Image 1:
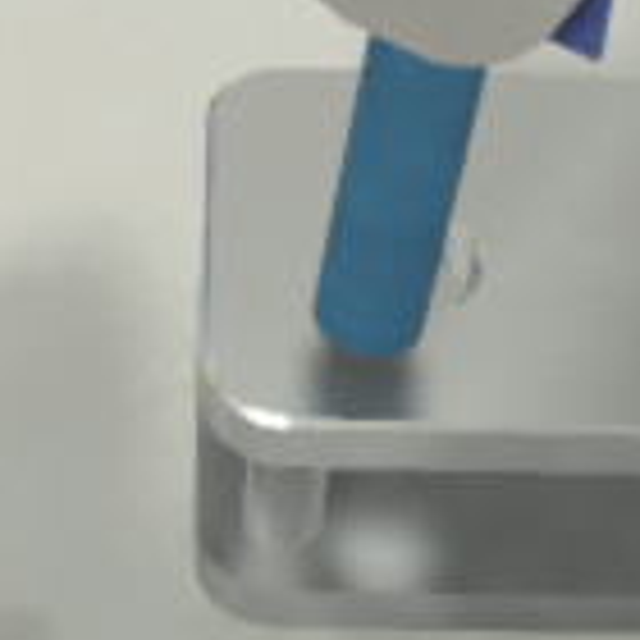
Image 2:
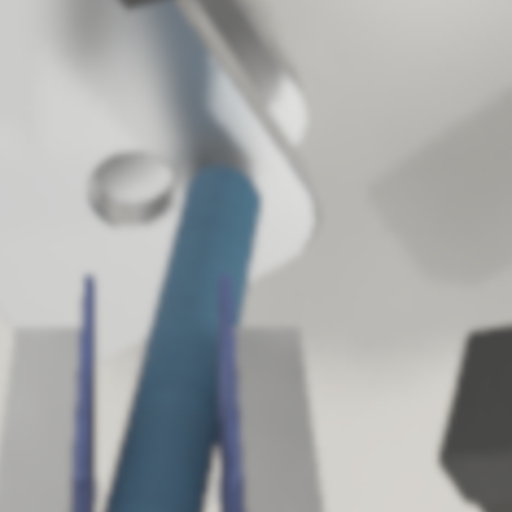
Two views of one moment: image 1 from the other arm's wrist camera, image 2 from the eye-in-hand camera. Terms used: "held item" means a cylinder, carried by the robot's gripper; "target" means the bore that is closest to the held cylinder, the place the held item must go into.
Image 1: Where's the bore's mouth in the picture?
(421, 259)
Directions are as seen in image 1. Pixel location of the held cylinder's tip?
(368, 317)
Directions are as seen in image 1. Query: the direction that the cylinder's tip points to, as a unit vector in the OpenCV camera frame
[-0.15, 0.70, 0.70]
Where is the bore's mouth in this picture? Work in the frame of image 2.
(132, 191)
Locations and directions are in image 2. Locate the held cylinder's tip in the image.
(223, 201)
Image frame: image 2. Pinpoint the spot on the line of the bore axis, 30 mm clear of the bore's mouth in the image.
(127, 421)
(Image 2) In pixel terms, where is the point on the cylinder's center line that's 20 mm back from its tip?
(191, 342)
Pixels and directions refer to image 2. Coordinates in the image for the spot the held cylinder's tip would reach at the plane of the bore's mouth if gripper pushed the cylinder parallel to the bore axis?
(222, 185)
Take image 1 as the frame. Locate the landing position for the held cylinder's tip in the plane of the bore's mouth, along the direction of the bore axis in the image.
(365, 343)
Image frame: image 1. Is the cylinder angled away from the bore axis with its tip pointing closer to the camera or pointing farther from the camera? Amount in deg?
7 degrees closer
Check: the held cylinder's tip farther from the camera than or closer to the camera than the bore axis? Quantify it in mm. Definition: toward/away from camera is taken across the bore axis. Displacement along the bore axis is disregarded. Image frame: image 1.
7.1 mm closer
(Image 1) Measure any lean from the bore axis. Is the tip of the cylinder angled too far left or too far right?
Too far left
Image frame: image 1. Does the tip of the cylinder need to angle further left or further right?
Further right
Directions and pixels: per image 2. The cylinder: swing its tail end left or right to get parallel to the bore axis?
Right
